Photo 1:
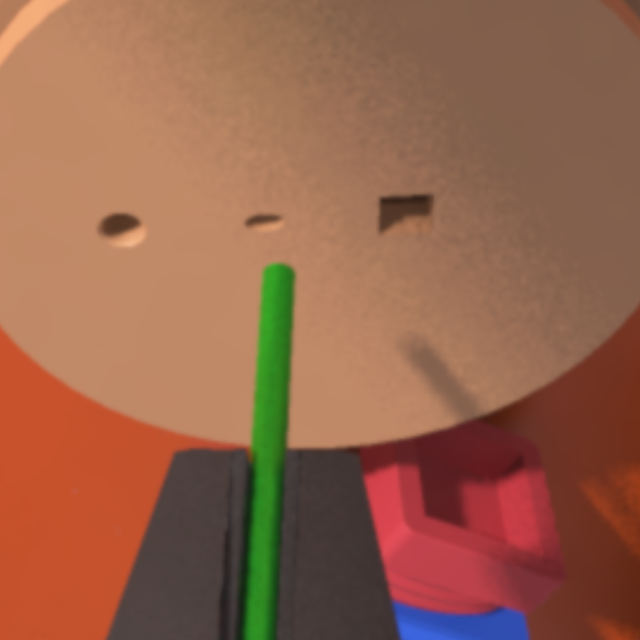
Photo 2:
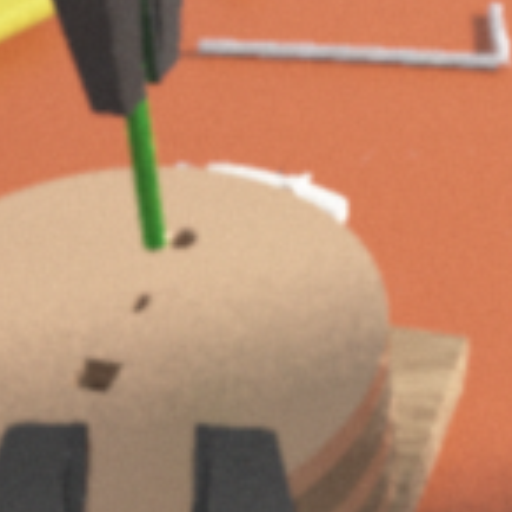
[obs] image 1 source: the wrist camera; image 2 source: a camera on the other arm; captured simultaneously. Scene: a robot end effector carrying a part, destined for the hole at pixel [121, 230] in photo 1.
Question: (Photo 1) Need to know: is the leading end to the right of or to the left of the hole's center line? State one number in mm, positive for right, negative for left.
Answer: 20

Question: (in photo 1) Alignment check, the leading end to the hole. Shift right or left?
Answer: left

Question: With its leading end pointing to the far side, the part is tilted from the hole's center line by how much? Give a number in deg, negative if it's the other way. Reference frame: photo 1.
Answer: -1

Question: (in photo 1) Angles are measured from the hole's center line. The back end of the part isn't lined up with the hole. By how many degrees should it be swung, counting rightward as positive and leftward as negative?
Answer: +5°

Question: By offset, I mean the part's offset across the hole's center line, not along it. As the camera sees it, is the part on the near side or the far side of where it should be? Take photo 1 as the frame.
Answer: the near side

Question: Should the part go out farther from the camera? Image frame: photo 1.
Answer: Yes
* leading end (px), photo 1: (279, 274)
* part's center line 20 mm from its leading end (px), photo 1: (271, 405)
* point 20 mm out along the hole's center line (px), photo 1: (117, 347)
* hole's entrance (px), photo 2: (181, 238)
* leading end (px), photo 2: (154, 244)
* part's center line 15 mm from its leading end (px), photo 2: (143, 164)
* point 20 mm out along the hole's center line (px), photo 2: (165, 145)
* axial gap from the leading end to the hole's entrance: 15 mm
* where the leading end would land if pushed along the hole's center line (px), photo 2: (167, 314)
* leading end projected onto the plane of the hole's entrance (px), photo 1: (274, 189)
